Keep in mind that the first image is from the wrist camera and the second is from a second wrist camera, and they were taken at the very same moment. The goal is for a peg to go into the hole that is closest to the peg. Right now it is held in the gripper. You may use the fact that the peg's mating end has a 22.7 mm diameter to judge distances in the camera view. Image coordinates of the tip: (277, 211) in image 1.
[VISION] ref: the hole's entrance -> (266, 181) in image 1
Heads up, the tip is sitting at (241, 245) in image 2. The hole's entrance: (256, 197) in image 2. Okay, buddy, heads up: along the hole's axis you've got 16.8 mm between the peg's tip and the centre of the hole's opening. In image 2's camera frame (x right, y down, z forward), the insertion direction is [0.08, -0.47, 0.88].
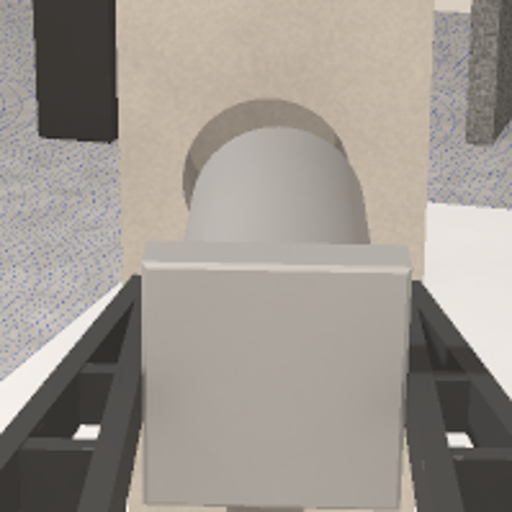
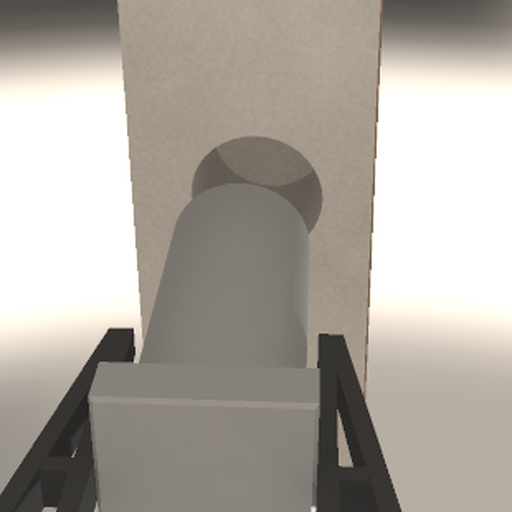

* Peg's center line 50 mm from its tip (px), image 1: (274, 352)
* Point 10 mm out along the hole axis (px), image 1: (269, 201)
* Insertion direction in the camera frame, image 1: [-0.02, -0.34, 0.94]
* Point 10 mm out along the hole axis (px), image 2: (250, 223)
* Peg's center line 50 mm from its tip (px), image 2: (213, 436)
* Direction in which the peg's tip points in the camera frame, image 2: [0.04, -0.46, 0.88]
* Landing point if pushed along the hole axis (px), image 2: (251, 200)
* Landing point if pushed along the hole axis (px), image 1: (273, 177)

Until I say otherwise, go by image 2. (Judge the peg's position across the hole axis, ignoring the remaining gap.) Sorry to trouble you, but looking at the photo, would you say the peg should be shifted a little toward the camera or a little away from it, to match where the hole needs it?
toward

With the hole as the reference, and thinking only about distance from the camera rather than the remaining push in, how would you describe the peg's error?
Further from the camera than the target

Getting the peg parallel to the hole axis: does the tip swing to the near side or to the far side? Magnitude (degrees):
Near side, 1°

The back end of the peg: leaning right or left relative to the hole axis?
Right

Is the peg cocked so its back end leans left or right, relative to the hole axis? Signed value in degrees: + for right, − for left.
2

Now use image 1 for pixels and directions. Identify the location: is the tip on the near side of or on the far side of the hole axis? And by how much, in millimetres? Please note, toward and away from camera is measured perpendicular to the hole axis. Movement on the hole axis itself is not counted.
Near side, 0.5 mm

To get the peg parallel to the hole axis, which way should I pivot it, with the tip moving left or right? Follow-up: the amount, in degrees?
Left, 2°

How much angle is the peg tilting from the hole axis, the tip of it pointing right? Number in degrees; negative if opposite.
2
